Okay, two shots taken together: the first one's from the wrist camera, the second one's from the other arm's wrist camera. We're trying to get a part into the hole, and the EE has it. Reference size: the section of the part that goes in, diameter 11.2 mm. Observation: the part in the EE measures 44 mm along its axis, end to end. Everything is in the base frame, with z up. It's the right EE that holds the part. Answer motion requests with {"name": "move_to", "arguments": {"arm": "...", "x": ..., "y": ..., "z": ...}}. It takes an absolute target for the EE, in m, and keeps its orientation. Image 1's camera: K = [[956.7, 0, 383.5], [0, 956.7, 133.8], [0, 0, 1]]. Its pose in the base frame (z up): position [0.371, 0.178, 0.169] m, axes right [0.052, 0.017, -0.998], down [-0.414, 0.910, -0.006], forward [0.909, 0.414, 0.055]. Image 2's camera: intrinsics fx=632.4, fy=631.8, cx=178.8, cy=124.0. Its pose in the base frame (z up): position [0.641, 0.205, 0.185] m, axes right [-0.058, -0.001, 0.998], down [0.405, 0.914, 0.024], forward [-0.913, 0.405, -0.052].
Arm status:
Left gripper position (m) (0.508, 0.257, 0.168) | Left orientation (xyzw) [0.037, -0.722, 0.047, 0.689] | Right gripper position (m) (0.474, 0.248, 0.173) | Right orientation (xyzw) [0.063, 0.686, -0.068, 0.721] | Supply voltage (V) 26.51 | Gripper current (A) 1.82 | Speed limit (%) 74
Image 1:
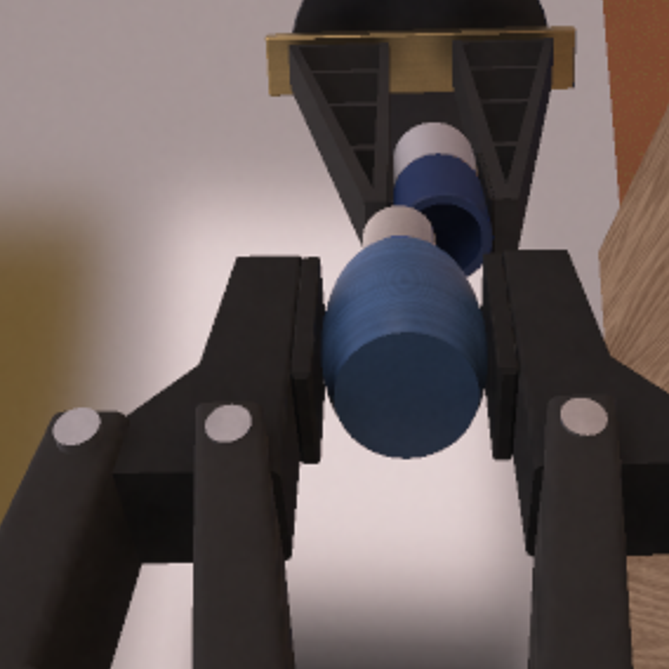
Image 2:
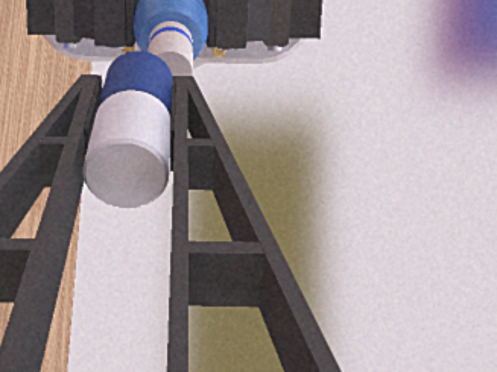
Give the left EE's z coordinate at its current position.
0.168 m
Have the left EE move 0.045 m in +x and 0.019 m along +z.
{"name": "move_to", "arguments": {"arm": "left", "x": 0.553, "y": 0.257, "z": 0.187}}
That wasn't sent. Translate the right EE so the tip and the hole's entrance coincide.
{"name": "move_to", "arguments": {"arm": "right", "x": 0.476, "y": 0.250, "z": 0.166}}
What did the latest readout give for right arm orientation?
[0.063, 0.686, -0.068, 0.721]
